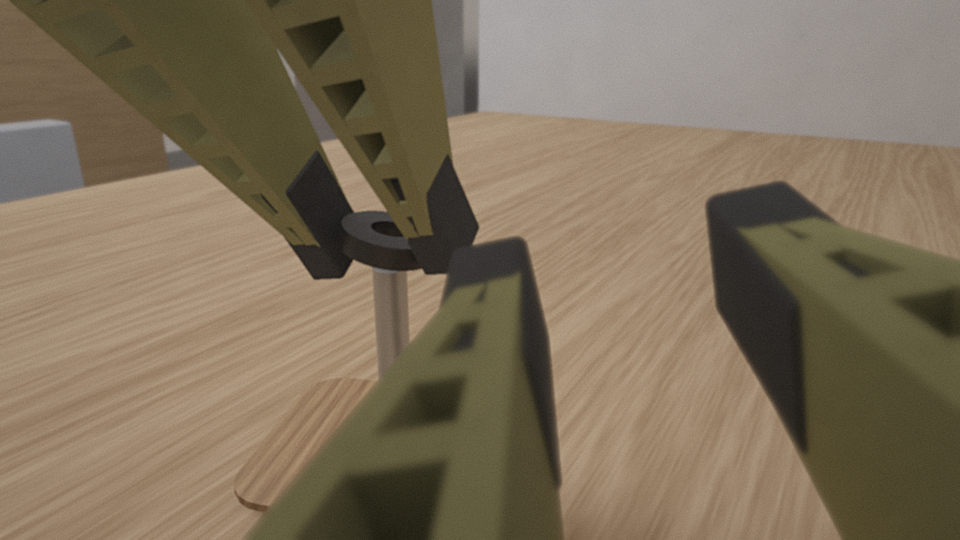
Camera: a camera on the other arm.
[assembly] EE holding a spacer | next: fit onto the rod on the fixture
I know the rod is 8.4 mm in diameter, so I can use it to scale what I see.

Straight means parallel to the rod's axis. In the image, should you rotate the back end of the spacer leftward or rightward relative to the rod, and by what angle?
Leftward, 11°
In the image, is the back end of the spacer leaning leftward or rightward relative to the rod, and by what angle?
Rightward, 11°
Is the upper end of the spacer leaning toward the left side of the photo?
No
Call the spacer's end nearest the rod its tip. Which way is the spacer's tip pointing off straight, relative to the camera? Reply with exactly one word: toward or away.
away
